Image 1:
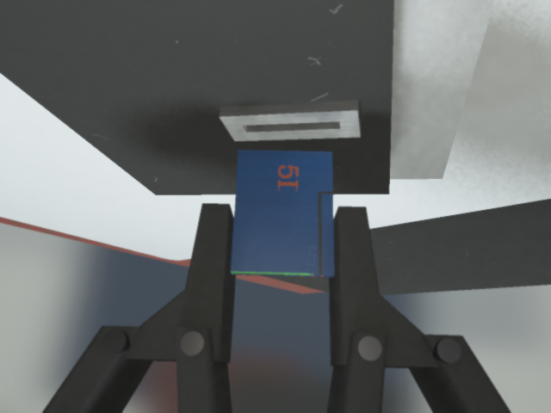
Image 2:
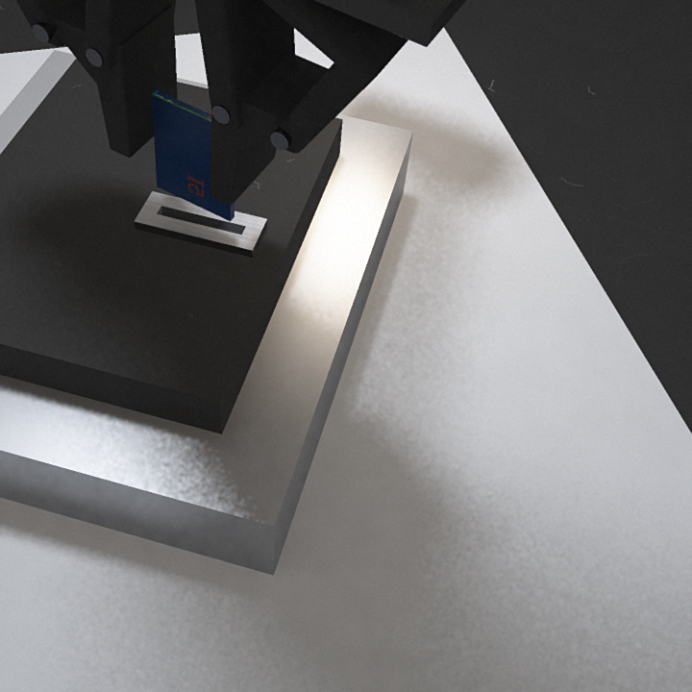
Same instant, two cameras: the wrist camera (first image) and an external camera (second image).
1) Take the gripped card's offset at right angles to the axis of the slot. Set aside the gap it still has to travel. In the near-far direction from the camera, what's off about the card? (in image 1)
It's too far from the camera.
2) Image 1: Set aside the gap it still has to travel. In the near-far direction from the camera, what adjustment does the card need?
Move it nearer the camera.
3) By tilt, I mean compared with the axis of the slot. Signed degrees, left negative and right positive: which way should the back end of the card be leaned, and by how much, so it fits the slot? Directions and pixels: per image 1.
-3°
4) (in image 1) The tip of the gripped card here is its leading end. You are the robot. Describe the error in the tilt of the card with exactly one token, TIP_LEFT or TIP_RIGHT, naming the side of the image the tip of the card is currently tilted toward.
TIP_LEFT
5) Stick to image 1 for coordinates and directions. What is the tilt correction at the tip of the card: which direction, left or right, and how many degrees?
Right, 3°
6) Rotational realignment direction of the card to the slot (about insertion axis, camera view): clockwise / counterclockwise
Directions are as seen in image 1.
counterclockwise
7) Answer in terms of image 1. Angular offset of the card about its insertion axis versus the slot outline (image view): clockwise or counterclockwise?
clockwise
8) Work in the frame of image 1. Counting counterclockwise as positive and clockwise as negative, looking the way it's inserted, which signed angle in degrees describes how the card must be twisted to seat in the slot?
12°
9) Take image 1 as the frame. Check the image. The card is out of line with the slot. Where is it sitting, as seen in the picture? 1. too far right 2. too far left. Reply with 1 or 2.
2
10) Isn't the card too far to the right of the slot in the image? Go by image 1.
No
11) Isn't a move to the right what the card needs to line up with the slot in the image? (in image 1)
Yes
